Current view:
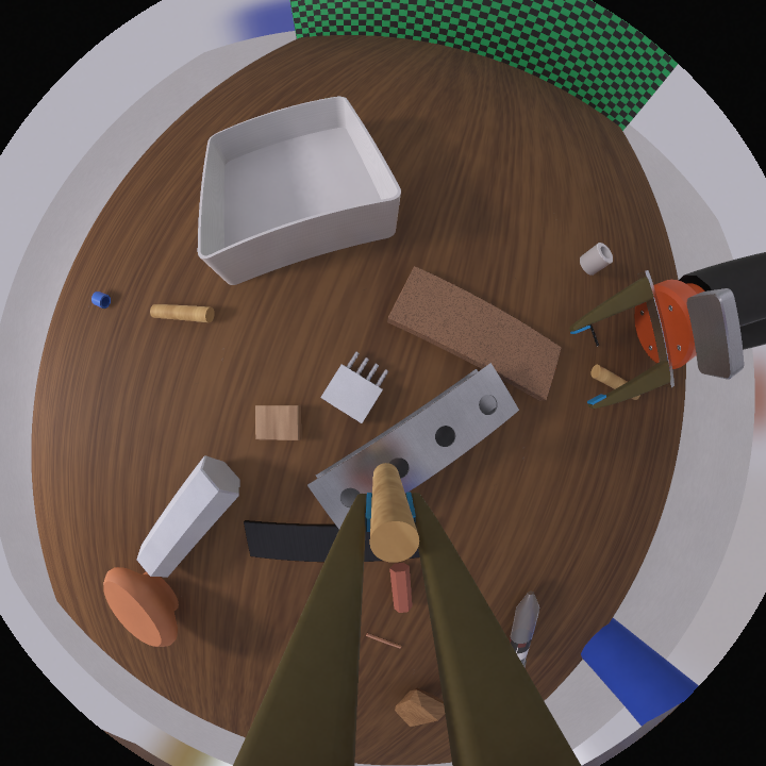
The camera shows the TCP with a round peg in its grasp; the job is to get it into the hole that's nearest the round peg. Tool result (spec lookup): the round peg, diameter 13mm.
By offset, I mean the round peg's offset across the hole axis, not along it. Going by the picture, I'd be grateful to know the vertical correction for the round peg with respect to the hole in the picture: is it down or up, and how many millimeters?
Down, 2 mm
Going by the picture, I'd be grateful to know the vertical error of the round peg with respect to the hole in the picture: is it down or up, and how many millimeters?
Up, 2 mm
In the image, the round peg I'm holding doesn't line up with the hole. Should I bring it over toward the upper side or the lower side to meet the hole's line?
lower
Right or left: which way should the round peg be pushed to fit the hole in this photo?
It should be pushed to the right.
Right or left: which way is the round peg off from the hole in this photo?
It's off to the left.
